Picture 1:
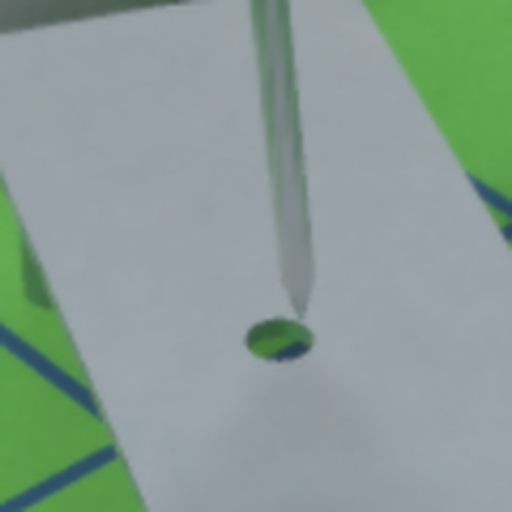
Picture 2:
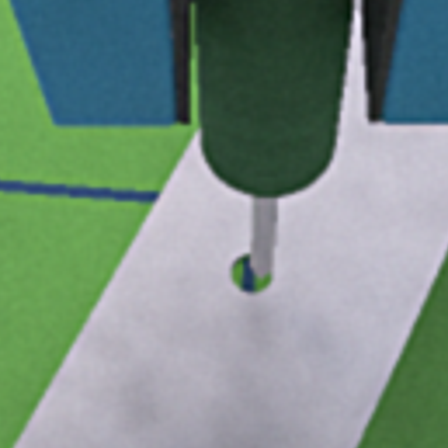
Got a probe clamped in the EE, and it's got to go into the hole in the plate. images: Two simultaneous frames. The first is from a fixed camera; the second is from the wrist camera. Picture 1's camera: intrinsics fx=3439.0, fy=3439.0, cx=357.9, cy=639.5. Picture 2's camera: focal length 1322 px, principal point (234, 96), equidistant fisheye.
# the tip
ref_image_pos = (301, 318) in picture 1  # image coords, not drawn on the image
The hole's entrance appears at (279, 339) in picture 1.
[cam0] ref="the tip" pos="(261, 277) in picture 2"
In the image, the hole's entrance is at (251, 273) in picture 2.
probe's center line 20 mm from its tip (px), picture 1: (274, 53)
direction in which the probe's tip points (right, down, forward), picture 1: [0.07, 0.71, 0.70]
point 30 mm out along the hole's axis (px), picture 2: (282, 137)
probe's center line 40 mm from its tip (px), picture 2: (271, 62)
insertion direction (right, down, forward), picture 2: [-0.07, 0.49, 0.87]
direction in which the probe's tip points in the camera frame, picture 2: [0.00, 0.52, 0.86]
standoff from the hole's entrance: 2.0 mm
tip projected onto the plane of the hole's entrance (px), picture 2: (259, 284)
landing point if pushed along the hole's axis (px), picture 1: (301, 343)
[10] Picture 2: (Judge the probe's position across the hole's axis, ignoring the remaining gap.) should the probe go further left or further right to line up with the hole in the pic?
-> further left
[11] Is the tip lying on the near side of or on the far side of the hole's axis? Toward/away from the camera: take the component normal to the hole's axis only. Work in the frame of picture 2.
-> near side
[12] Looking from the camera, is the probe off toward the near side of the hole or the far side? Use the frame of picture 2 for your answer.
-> Near side
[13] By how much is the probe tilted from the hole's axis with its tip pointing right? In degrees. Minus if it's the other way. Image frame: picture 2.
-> 4
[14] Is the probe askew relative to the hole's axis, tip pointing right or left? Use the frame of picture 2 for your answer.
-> right
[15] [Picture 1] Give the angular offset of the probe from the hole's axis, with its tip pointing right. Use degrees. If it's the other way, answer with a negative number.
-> 4
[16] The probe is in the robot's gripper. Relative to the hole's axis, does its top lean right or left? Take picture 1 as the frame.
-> left
